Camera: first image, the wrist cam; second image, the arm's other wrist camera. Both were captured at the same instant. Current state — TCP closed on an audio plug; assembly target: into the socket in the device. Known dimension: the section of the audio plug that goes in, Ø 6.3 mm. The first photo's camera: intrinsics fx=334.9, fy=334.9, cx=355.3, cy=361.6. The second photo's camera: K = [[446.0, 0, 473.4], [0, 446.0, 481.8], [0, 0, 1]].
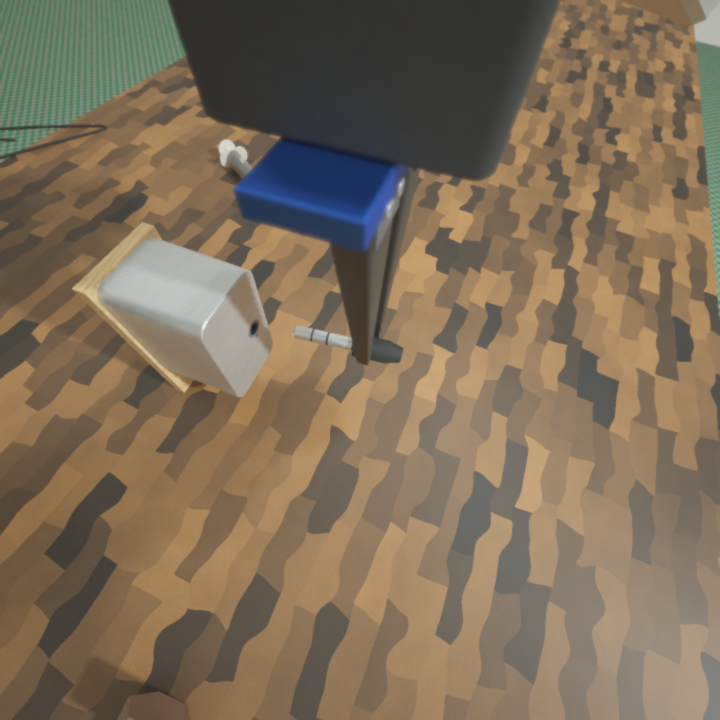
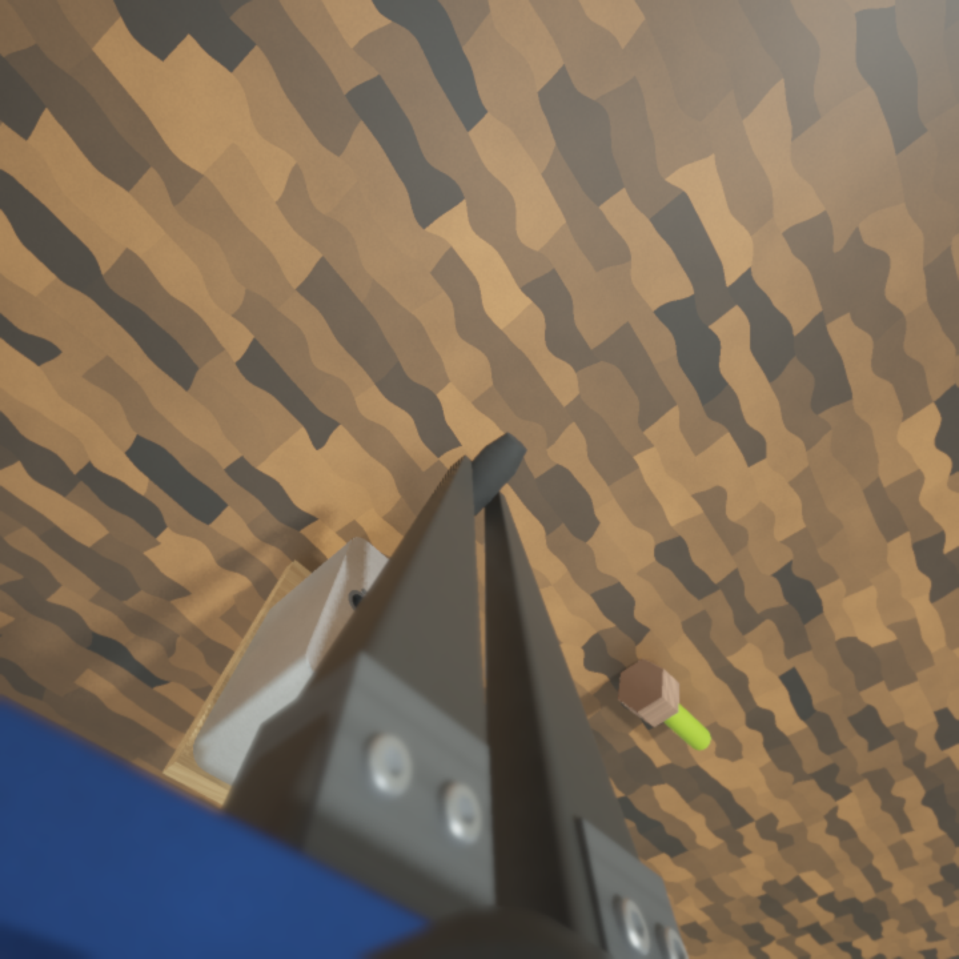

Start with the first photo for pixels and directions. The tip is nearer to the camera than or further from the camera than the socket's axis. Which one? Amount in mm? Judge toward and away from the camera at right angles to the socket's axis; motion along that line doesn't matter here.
4.5 mm nearer
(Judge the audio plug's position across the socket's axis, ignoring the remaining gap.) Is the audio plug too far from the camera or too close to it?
Too close to the camera, by 4.5 mm.
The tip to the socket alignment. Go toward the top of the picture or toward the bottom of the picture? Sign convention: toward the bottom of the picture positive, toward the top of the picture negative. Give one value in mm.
5.8
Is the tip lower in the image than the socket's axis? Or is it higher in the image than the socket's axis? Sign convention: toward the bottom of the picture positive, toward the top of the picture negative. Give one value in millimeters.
-5.8
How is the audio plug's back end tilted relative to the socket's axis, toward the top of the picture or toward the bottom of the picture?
up
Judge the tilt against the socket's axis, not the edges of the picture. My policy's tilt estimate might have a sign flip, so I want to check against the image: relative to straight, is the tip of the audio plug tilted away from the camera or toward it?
The tip is tilted toward the camera.
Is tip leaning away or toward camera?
toward
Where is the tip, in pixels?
(294, 331)
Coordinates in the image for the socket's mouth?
(254, 328)
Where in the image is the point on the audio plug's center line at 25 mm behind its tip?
(344, 342)
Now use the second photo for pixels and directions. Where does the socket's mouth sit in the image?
(360, 603)
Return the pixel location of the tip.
(398, 571)
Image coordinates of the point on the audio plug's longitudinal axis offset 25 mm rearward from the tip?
(450, 514)
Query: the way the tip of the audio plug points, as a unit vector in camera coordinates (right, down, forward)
[-0.65, 0.71, 0.28]
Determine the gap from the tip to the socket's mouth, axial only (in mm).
21.7
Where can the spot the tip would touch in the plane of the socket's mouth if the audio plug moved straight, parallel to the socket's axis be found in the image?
(348, 611)
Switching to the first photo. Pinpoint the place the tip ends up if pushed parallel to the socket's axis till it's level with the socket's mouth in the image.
(254, 316)
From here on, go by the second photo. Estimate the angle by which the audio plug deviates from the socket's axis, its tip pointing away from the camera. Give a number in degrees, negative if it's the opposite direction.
3
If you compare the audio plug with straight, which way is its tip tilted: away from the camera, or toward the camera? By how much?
Away from the camera, 3 degrees
